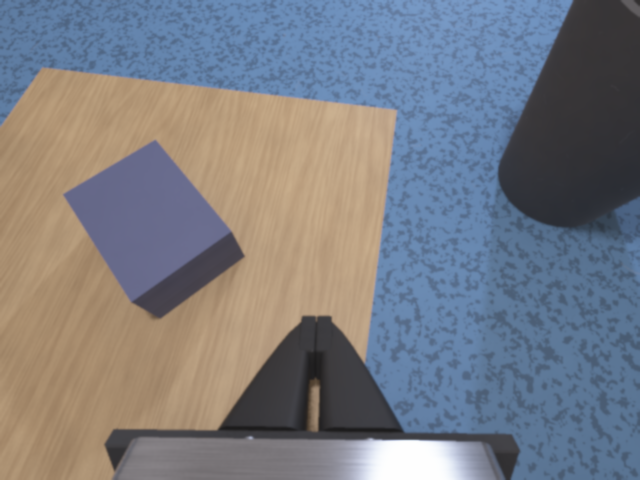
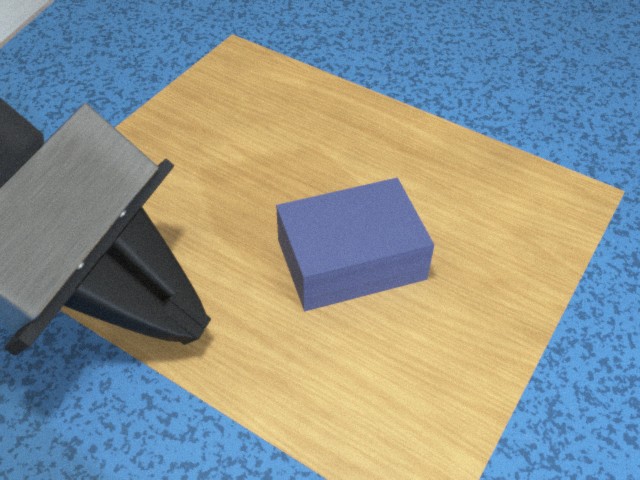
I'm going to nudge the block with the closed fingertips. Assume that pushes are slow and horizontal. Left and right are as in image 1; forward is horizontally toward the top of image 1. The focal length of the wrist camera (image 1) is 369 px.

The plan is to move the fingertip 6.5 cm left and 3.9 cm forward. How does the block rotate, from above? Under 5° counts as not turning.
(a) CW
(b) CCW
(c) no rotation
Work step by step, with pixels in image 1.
The push goes from (316, 329) to (190, 251).
In image 1, it goes mostly left.
The center of mass is at (157, 226). Projected to the push's height, it's at (160, 229).
The push's line passes through the center of mass.
Pushing left, through the center of mass, slides it with almost no turn.
Answer: c
